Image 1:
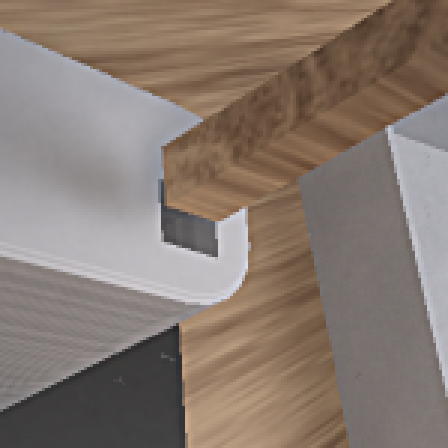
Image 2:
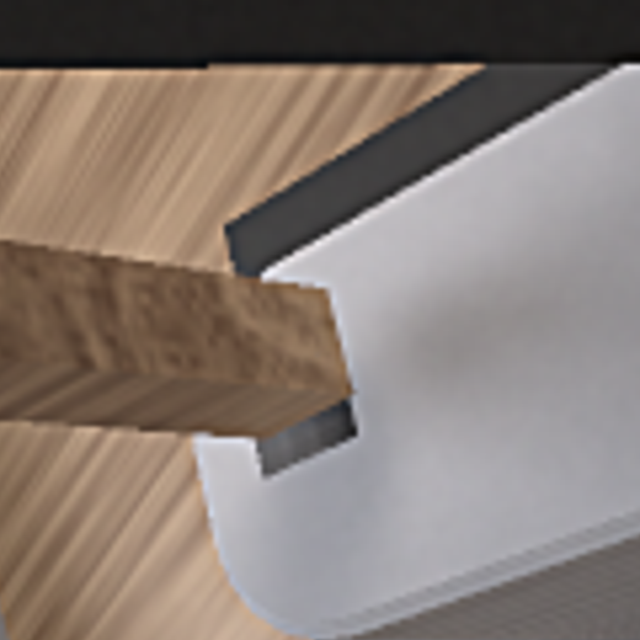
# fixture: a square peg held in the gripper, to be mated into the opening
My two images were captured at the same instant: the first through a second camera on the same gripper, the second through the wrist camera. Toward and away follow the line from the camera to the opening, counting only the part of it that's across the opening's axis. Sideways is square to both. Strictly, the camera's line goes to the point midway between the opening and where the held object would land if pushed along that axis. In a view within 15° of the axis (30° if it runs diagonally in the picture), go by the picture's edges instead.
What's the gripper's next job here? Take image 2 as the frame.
Move the square peg 3 mm down in the image and 5 mm farther from the camera. Then slide it straight in.
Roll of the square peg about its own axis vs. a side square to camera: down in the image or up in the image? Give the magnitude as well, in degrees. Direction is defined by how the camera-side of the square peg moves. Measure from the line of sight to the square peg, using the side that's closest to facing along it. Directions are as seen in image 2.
30° up
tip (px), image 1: x=189, y=186
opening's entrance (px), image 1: x=189, y=219
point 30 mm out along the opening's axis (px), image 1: x=353, y=126
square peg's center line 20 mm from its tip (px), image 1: x=301, y=119
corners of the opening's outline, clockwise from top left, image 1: x=159, y=178, x=214, y=198, x=218, y=258, x=162, y=241
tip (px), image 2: x=298, y=366
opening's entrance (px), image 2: x=297, y=402
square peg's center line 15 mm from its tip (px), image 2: x=159, y=350
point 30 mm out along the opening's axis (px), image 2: x=18, y=372
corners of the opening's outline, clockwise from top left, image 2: x=239, y=370, x=332, y=321, x=358, y=435, x=263, y=479
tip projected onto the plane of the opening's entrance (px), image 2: x=357, y=373
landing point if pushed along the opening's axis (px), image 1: x=153, y=207
